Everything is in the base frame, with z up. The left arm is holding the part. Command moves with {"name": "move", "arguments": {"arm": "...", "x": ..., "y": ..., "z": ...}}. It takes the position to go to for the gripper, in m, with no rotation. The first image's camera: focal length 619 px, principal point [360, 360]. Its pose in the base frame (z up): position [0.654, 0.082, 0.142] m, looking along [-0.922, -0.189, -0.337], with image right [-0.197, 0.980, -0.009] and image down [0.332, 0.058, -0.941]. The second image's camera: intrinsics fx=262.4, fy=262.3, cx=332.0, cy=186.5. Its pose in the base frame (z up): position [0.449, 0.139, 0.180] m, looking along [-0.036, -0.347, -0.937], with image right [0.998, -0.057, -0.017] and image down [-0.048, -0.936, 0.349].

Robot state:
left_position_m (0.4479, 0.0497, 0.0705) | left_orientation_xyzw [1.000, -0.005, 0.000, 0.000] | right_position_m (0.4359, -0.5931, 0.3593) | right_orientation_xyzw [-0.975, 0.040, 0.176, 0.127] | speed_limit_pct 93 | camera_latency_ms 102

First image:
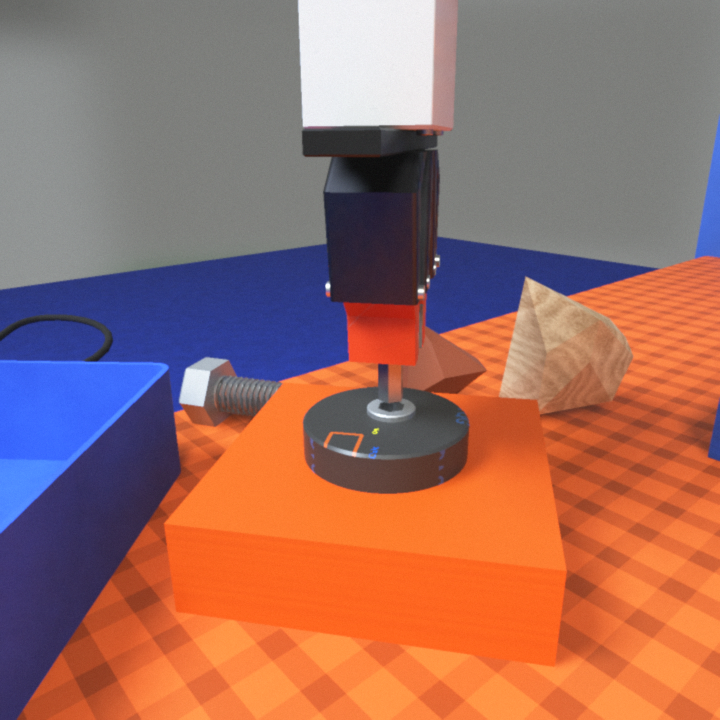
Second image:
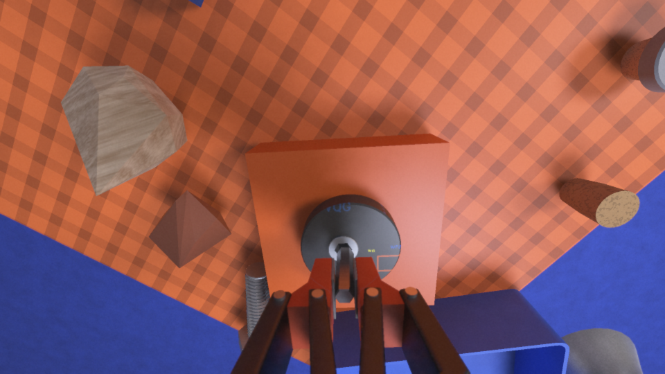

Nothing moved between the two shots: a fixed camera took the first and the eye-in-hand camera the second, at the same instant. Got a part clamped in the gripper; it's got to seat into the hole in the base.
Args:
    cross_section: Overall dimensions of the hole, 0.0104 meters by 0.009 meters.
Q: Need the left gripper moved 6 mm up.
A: {"name": "move", "arguments": {"arm": "left", "x": 0.4479, "y": 0.0497, "z": 0.0765}}

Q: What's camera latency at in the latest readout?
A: 102 ms

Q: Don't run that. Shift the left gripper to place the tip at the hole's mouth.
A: {"name": "move", "arguments": {"arm": "left", "x": 0.4467, "y": 0.0497, "z": 0.0674}}
